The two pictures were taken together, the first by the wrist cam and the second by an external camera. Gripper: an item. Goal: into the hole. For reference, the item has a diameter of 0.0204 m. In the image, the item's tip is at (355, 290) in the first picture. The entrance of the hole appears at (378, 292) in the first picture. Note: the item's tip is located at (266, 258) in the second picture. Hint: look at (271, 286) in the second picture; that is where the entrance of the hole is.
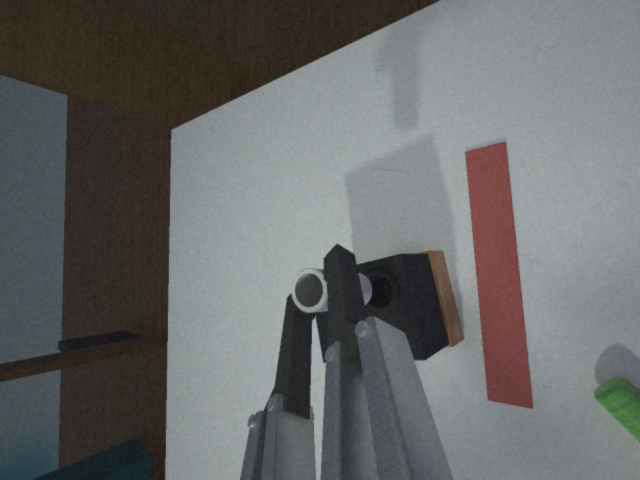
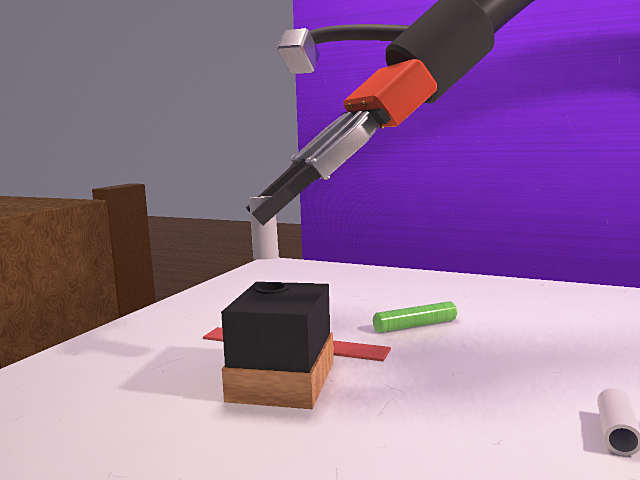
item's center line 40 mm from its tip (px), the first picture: (319, 290)
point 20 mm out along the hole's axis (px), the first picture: (361, 295)
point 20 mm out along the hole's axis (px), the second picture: (270, 262)
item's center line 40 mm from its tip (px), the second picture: (262, 208)
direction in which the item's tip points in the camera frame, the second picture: [0.06, 1.00, 0.05]
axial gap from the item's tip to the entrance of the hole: 23.8 mm
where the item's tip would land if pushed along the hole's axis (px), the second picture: (267, 286)
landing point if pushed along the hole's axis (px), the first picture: (376, 287)

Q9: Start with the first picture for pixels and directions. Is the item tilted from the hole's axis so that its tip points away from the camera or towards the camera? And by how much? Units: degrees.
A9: away, 8°

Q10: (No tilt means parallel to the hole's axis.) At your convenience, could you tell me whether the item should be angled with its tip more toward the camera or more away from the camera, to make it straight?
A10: Toward

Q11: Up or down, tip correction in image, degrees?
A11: Up 4°

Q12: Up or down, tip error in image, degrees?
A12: Down 4°

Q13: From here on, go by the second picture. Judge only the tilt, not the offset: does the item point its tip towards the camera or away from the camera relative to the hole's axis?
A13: towards
